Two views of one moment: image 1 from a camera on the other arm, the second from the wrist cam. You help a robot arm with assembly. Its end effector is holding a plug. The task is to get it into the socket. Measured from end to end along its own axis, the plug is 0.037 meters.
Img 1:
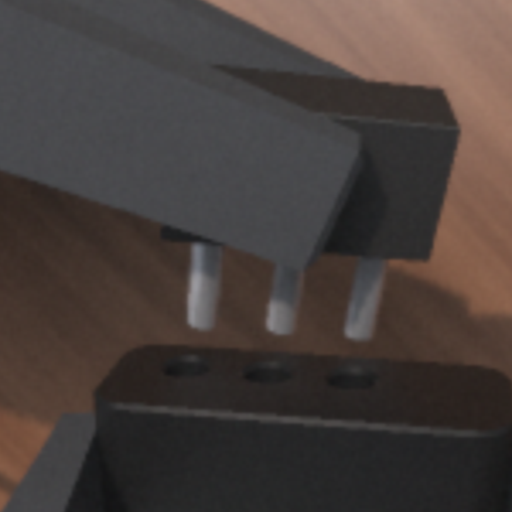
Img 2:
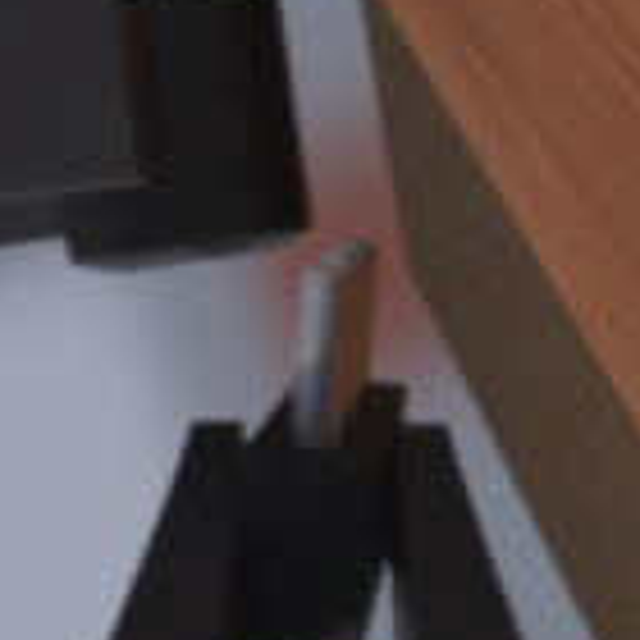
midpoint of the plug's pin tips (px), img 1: (281, 325)
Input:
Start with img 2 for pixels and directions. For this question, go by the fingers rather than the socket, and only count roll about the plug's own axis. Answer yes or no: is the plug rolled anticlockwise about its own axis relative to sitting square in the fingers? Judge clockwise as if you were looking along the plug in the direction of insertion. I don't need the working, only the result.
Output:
yes
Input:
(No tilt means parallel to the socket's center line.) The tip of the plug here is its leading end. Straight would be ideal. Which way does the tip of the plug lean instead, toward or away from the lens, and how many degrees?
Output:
Toward the lens, 8.5°
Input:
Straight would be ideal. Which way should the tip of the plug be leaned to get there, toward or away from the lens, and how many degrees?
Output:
Away from the lens, 8.5°
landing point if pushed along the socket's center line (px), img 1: (281, 339)
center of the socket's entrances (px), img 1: (268, 372)
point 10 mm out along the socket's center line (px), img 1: (267, 306)
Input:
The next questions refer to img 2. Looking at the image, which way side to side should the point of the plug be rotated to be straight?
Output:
Left
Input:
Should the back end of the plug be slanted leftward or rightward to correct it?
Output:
It should be slanted rightward.
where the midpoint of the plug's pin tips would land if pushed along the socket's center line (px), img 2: (342, 232)
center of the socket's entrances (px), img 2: (223, 250)
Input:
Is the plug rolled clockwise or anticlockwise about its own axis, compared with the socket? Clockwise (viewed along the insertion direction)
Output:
anticlockwise
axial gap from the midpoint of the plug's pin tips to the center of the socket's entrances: 2.2 mm
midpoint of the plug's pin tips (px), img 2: (345, 254)
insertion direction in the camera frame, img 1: [0.00, 0.89, 0.45]
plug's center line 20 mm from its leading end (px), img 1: (297, 209)
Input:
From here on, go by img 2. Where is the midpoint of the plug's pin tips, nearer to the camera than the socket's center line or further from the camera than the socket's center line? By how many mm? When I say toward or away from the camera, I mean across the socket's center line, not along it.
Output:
0.5 mm further
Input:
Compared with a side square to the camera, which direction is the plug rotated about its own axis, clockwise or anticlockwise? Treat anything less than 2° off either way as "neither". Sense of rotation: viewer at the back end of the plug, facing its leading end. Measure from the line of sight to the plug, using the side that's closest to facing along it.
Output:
anticlockwise
